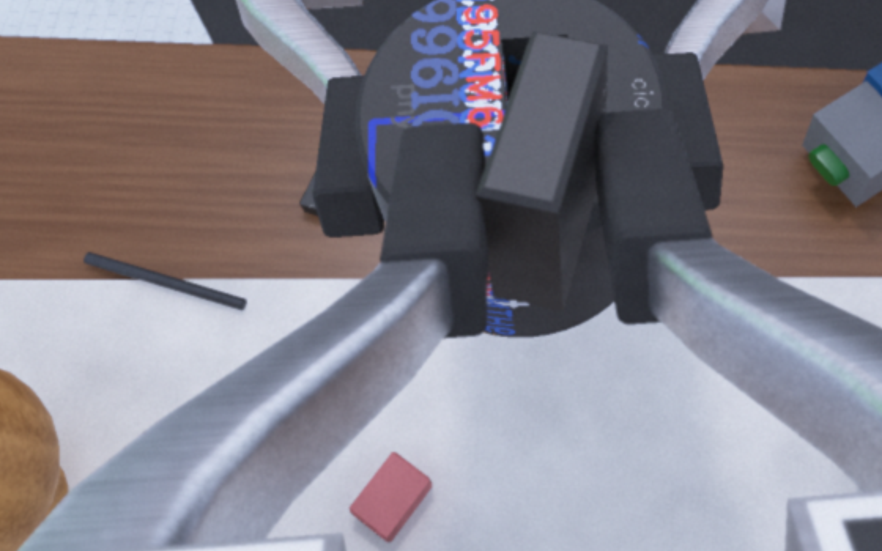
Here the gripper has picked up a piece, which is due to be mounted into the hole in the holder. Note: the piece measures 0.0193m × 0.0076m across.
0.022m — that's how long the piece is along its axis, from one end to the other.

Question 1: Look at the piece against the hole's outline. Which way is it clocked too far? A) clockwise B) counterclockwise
A
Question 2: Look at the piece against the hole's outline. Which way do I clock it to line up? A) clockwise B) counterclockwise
B
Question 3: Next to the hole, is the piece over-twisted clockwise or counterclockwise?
clockwise
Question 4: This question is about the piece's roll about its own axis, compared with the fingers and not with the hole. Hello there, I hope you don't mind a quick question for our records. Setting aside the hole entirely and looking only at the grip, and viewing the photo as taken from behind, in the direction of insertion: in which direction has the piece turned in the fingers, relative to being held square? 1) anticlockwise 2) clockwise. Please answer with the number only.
2
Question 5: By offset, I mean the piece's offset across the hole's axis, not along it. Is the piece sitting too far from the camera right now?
No
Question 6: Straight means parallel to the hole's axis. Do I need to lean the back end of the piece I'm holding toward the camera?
Yes.
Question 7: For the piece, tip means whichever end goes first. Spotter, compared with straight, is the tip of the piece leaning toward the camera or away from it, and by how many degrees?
Toward the camera, 5°
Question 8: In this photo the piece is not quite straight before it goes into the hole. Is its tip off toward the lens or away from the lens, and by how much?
Toward the lens, 5°
